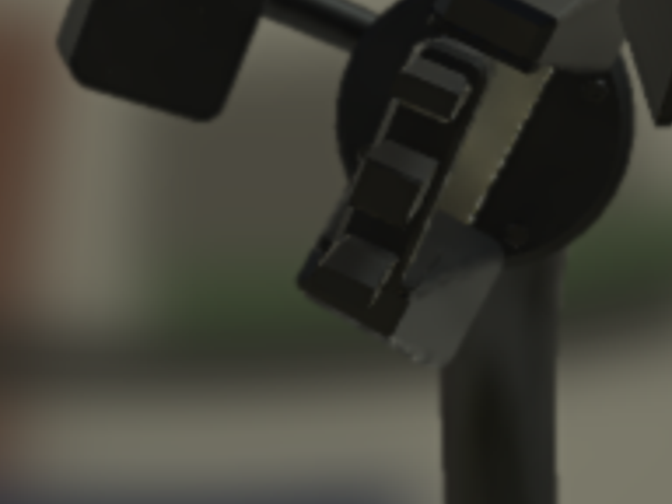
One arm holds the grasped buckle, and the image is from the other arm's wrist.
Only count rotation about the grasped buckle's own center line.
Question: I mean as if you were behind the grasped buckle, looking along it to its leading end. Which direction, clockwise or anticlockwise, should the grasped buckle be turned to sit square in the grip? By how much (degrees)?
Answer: 4° anticlockwise
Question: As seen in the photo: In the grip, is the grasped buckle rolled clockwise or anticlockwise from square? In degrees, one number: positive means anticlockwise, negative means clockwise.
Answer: 4
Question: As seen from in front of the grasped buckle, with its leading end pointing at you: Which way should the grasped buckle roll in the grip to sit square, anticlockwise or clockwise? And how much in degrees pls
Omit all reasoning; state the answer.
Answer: 4° clockwise
